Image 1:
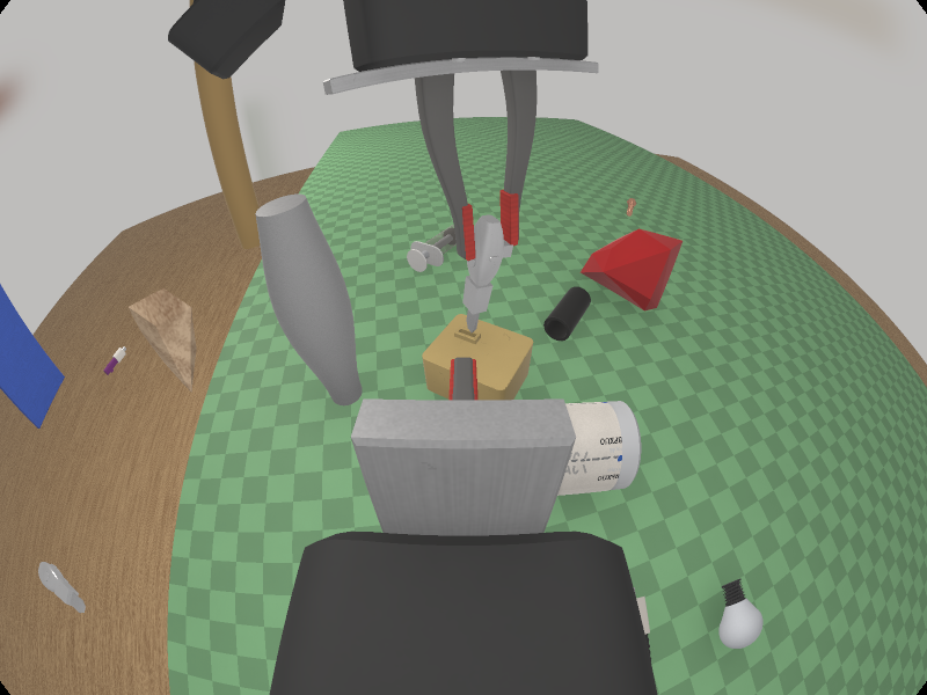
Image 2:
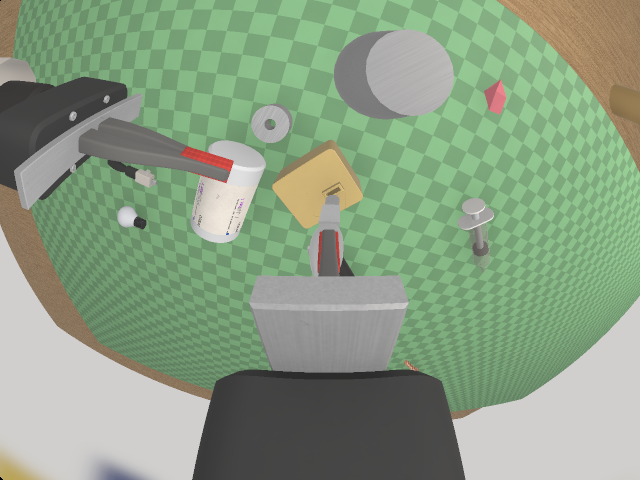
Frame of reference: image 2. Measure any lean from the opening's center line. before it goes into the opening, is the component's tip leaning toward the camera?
yes

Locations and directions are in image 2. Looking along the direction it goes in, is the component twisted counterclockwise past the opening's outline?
No.

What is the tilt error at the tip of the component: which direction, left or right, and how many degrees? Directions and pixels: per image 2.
Right, 3°

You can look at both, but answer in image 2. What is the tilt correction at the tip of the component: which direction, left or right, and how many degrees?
Left, 3°

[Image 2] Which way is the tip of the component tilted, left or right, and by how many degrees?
Right, 3 degrees

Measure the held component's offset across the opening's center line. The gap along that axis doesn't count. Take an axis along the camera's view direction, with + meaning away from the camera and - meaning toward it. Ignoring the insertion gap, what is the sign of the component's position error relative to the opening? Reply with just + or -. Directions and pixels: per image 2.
+
